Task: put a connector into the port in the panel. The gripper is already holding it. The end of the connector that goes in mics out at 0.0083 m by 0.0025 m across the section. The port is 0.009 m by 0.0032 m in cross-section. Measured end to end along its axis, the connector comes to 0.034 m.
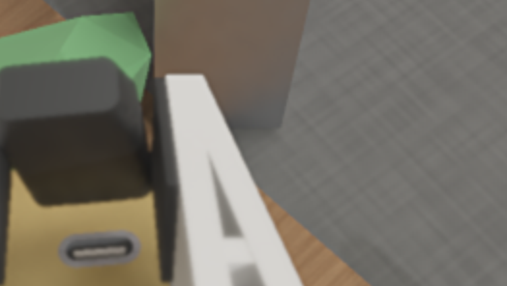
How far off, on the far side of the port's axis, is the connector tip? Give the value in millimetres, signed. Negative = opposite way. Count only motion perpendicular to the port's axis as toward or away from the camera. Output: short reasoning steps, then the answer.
Tip at (99, 194), port at (99, 248)
Gap along the axis ≈ 8.7 mm
Pushed straight in, it lands at (103, 231)
Its miss has a component of 16.8 px further from the camera
Scale that way ≈ 6.45 px/mm
Offset = 16.8 / 6.45 = 2.6 mm
Answer: +2.6
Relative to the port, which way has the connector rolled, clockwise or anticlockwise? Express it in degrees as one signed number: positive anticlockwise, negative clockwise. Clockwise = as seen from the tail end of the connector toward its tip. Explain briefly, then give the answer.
Across its tip, its midline runs from (67, 197) to (131, 191)
Matched to the port, that would run from (67, 198) to (131, 190)
So it's rolled about 2° clockwise
Answer: -2
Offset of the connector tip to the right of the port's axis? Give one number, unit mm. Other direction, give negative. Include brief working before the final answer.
Tip at (99, 194), port at (99, 248)
Gap along the axis ≈ 8.7 mm
Pushed straight in, it lands at (103, 231)
Its miss has a component of 5.4 px to the right
Scale that way ≈ 7.57 px/mm
Offset = 5.4 / 7.57 = 0.7 mm
Answer: +0.7
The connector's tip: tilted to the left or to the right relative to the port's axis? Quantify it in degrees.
5° right
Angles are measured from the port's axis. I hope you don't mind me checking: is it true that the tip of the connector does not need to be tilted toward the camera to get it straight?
No
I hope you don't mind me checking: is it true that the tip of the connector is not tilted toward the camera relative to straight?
Yes
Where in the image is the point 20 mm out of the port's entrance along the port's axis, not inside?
(89, 158)
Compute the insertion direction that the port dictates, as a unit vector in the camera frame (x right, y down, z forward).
[0.03, 0.61, 0.79]
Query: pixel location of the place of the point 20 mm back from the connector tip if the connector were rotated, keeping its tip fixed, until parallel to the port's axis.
(89, 92)
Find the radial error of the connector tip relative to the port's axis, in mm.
2.7
